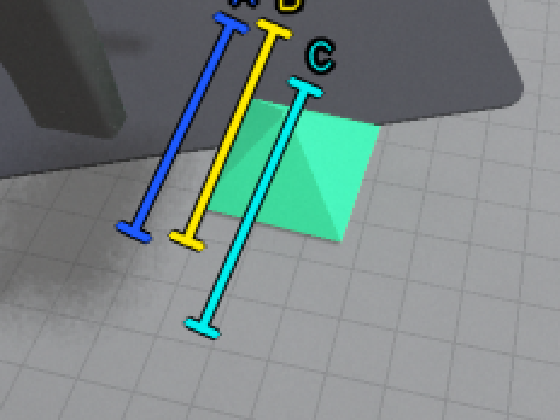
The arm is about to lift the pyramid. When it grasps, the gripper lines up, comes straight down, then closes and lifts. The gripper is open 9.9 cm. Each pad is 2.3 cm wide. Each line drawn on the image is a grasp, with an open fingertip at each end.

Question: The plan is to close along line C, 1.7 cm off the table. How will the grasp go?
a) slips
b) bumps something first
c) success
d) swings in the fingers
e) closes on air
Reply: a
